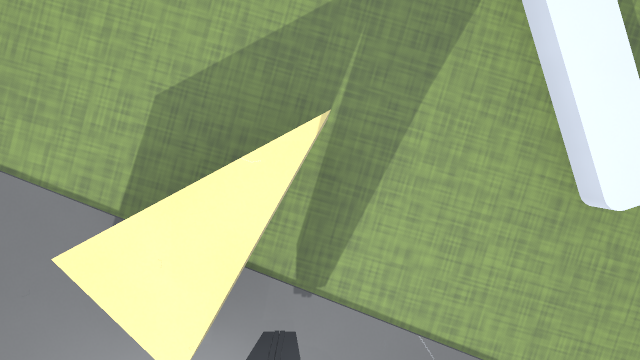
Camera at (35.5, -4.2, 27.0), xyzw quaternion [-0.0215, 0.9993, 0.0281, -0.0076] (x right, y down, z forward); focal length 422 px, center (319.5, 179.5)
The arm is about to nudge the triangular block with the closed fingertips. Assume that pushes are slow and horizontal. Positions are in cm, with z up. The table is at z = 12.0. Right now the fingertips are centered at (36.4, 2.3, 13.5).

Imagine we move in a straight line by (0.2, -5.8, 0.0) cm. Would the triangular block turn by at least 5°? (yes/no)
yes

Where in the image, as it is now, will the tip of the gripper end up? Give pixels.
(280, 177)

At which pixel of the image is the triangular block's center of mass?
(201, 239)
